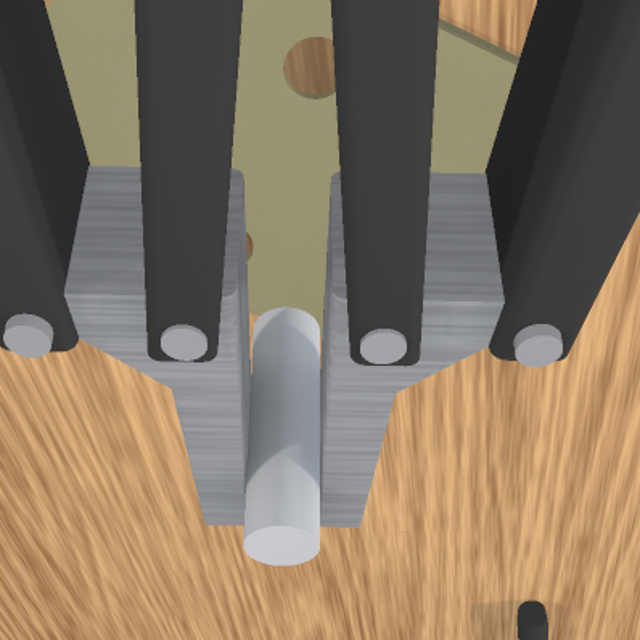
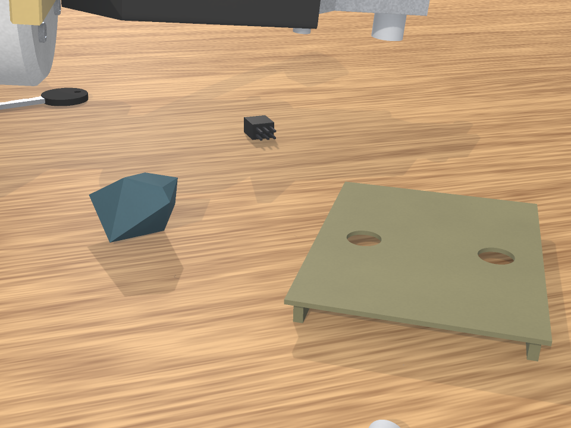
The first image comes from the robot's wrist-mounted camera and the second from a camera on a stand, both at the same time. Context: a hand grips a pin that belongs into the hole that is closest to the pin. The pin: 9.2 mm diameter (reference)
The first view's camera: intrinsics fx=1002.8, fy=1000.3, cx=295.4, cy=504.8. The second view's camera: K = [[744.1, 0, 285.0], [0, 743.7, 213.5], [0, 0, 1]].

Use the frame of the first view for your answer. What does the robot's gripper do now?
Swing the pin's tail end 4 degrees nearer to the camera, pivoting on its tip. Move the pin 6 mm to the right. Then push it straight in.
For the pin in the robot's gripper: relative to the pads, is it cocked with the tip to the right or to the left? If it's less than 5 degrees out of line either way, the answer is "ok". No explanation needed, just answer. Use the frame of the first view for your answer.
ok
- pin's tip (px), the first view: (286, 331)
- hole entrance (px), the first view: (316, 68)
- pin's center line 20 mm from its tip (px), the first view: (283, 446)
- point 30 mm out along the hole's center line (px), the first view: (321, 165)
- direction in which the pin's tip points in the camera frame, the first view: [0.01, -0.83, 0.55]
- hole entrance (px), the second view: (364, 238)
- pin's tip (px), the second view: (386, 37)
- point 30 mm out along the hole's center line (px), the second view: (370, 154)
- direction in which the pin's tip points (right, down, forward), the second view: [-0.10, 0.90, 0.43]
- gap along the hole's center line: 68 mm
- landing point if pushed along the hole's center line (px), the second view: (370, 246)
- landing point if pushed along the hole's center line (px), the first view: (282, 72)
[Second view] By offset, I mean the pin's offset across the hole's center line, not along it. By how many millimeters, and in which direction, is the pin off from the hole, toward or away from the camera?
6 mm toward the camera
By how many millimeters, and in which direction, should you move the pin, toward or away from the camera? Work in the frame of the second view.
6 mm away from the camera
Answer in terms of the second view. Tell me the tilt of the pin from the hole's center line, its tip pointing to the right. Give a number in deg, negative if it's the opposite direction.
-4
